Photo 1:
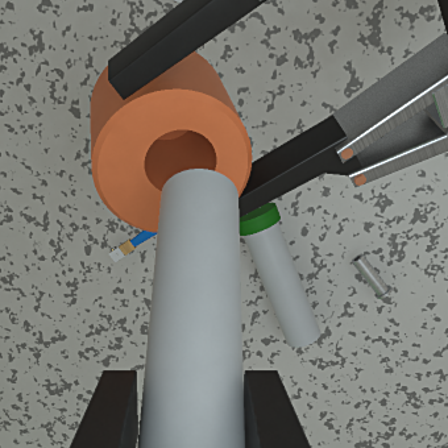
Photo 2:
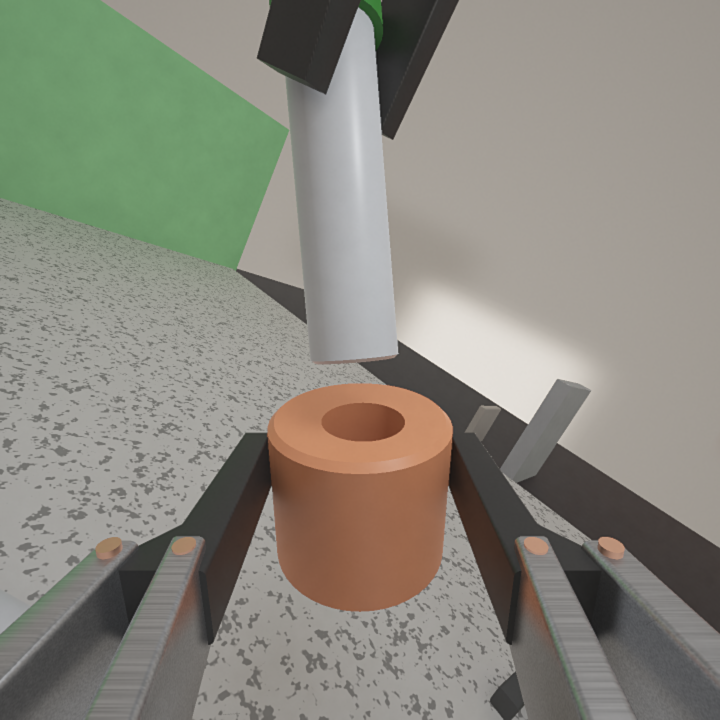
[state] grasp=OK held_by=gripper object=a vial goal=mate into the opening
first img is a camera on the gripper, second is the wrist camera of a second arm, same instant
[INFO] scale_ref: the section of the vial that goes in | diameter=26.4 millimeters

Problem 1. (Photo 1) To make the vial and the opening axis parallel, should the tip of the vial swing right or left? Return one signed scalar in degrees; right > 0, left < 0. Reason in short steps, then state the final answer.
Tip at [199, 195]
50 mm back along its center line: [195, 320]
If it were straight, that would be at [229, 294]
The difference has a component of 40.1 px left
At about 3.57 px/mm, that's 40.1 / 3.57 = 11.2 mm
Its tail end leans asin(11.2 / 50) = 13° that way, so its tip points right
=> -13
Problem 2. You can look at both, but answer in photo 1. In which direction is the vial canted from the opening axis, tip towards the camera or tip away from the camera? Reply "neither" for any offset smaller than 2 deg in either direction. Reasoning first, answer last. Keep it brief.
Tip at [199, 195]
50 mm back along its center line: [195, 320]
If it were straight, that would be at [229, 294]
The difference has a component of 20.6 px away from the camera
At about 2.51 px/mm, that's 20.6 / 2.51 = 8.2 mm
Its tail end leans asin(8.2 / 50) = 9° that way, so its tip points towards the camera
=> Towards
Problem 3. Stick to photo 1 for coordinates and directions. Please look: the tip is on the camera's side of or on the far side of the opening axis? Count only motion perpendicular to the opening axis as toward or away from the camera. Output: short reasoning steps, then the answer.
Photo 1: tip at [199, 195], opening at [180, 163]
Photo 2: tip at [354, 360], opening at [363, 420]
Let g be the gap along the axis, d the offset away from photo 1's camera, and s the offset to the right in photo 1
s ≈ 3.3 mm
In photo 1 it looks 12.1 mm out along the axis: 0.5 g + 0.87 d - 0.01 s = 12.1
In photo 2 it looks 17.8 mm out along the axis: 0.89 g + 0.15 d - 0.43 s = 17.8
Solving: g = 21.3 mm, d = 1.7 mm
=> Far side
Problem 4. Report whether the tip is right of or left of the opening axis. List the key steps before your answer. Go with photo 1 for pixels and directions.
Tip at [199, 195], opening at [180, 163]
Gap along the axis ≈ 21.4 mm
Pushed straight in, it lands at [190, 164]
Its miss has a component of 9.0 px right
Scale that way ≈ 2.7 px/mm
Offset = 9.0 / 2.7 = 3.3 mm
=> Right
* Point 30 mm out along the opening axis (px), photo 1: [193, 208]
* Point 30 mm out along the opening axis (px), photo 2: [363, 330]
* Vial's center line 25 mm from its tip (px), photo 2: [347, 276]
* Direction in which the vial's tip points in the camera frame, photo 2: [0.08, 0.99, 0.06]
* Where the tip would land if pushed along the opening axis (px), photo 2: [354, 424]
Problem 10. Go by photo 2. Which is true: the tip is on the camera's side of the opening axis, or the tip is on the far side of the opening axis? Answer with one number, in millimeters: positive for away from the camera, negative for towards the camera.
-2.6
